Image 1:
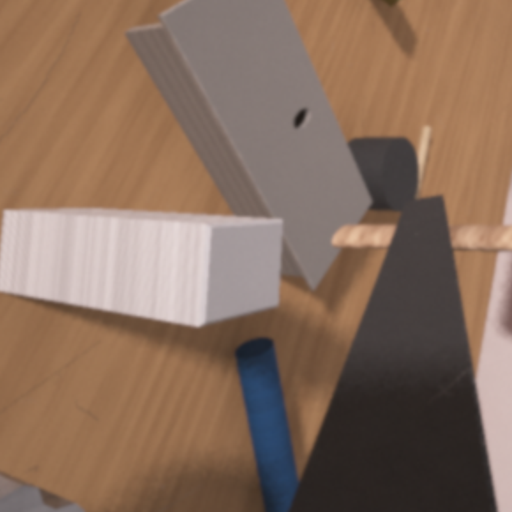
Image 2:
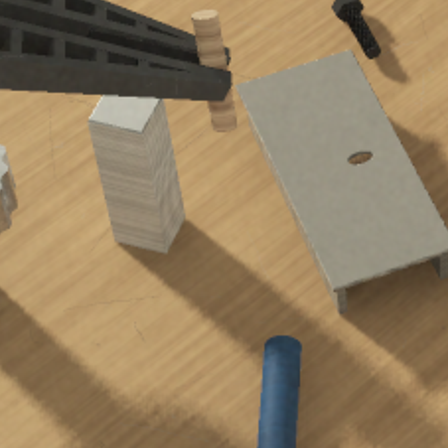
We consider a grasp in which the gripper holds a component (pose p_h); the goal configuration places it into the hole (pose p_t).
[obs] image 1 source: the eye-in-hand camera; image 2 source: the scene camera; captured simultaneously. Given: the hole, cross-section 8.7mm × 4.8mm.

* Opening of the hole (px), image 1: (302, 118)
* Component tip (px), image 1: (342, 236)
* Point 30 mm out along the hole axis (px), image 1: (384, 115)
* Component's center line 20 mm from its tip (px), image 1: (417, 236)
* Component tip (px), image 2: (225, 127)
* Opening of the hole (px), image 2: (360, 157)
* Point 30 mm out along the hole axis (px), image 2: (355, 96)
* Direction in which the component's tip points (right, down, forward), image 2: [0.03, 0.69, 0.72]
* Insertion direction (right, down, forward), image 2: [0.00, 0.65, 0.76]
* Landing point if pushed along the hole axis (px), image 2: (237, 207)
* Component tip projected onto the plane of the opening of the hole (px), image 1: (217, 227)
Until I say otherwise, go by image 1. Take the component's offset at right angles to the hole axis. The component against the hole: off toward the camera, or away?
toward the camera
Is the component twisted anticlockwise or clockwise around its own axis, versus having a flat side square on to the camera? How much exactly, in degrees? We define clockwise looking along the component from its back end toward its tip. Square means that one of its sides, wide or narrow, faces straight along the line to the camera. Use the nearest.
29° anticlockwise
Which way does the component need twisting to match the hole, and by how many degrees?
Counterclockwise, 16°
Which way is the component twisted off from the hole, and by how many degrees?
Clockwise, 16°
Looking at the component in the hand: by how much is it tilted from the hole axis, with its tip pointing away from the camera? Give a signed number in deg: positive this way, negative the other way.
3
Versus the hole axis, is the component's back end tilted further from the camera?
No
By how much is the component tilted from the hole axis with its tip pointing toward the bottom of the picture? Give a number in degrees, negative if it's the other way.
3
